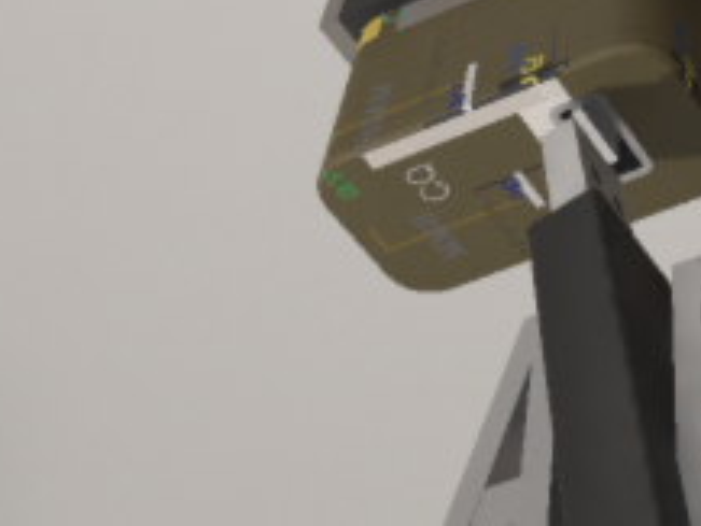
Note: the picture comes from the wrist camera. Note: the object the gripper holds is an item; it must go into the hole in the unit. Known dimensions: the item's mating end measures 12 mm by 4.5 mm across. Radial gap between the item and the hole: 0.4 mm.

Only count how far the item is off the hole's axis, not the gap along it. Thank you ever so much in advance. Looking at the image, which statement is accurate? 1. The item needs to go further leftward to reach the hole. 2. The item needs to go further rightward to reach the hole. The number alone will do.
2
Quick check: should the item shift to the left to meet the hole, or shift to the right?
It should shift to the right.
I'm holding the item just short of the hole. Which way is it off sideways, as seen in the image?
Left.
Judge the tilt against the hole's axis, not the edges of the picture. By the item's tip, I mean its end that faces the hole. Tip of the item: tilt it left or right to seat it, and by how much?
Right by 12°
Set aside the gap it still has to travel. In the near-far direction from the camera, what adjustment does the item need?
Move it farther from the camera.
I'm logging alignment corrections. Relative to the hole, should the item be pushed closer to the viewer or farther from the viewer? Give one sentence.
It should be pushed farther from the viewer.
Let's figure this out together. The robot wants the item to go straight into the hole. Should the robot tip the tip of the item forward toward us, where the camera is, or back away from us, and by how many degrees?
Forward toward us, 6 degrees.
